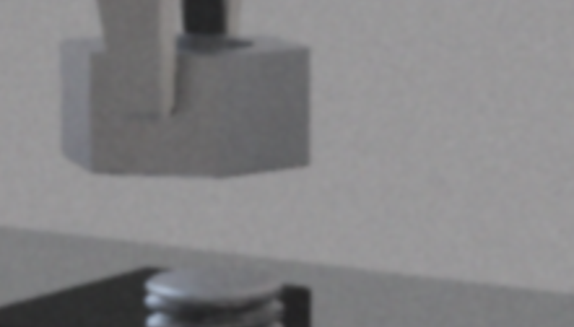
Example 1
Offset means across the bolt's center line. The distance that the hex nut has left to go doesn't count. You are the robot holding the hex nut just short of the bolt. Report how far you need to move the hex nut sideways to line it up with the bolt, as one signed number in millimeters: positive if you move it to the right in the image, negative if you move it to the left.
+4 mm
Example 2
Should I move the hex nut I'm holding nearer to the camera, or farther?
I should move it nearer.
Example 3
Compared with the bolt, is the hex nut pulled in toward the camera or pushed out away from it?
Pushed out
